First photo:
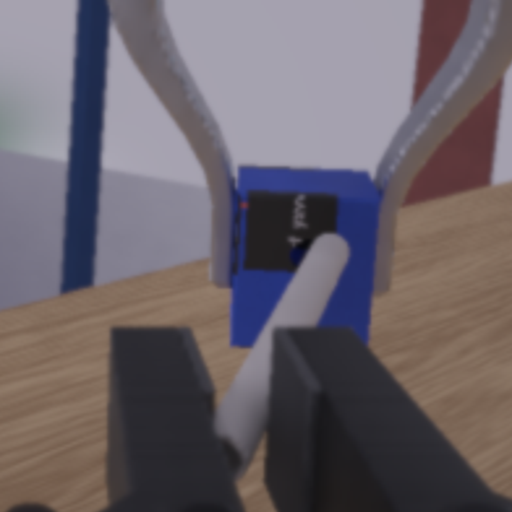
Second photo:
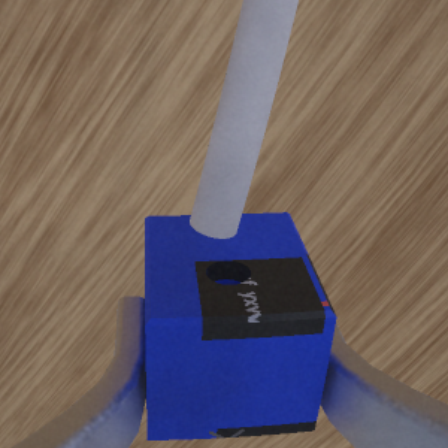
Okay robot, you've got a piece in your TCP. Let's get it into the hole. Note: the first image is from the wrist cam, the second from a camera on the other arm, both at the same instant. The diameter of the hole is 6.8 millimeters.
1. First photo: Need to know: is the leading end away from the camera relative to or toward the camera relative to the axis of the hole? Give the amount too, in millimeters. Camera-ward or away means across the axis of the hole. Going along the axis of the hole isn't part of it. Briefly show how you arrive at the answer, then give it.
The first photo: leading end at x=330, y=251, hole at x=308, y=256
The second photo: leading end at x=213, y=226, hole at x=228, y=272
Let g be the gap along the axis, d the offset away from the first photo's camera, and s the offset to the right in the first photo
s ≈ 4.1 mm
In the first photo it looks -0.2 mm out along the axis: 0.3 g + 0.95 d - 0.03 s = -0.2
In the second photo it looks 6.2 mm out along the axis: 0.84 g + 0.49 d - 0.22 s = 6.2
Solving: g = 10.4 mm, d = -3.4 mm
Final answer: 3.4 mm toward

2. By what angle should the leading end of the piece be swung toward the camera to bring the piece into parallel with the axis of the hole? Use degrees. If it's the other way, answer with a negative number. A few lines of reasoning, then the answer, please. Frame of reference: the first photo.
Leading end at x=330, y=251
50 mm back along its center line: x=283, y=341
If it were straight, that would be at x=355, y=351
The difference has a component of 20.2 px toward the camera
At about 6.39 px/mm, that's 20.2 / 6.39 = 3.2 mm
Its tail end leans asin(3.2 / 50) = 4° that way, so its leading end points away from the camera
Final answer: 4

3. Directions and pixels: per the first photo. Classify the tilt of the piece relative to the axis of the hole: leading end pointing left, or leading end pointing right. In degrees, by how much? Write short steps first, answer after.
Leading end at x=330, y=251
50 mm back along its center line: x=283, y=341
If it were straight, that would be at x=355, y=351
The difference has a component of 68.8 px left
At about 6.98 px/mm, that's 68.8 / 6.98 = 9.9 mm
Its tail end leans asin(9.9 / 50) = 11° that way, so its leading end points right
Final answer: 11° right

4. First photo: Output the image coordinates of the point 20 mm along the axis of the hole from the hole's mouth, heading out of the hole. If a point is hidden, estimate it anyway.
x=314, y=289

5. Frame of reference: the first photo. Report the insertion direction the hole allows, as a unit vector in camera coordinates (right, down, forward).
[0.18, -0.25, 0.95]

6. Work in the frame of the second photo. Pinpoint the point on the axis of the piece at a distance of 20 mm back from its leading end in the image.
x=249, y=87

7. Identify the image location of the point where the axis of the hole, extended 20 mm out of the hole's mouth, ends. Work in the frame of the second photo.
x=234, y=148

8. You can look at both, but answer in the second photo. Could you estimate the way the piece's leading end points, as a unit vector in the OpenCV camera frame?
[-0.19, 0.93, 0.30]

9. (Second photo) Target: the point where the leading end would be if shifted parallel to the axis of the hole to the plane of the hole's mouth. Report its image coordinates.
x=210, y=289

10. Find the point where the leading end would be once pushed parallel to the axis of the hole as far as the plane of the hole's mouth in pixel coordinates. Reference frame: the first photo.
x=326, y=235

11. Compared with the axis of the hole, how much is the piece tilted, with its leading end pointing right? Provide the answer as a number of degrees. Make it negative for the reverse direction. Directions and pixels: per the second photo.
-12

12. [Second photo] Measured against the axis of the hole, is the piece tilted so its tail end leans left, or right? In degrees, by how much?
12° right
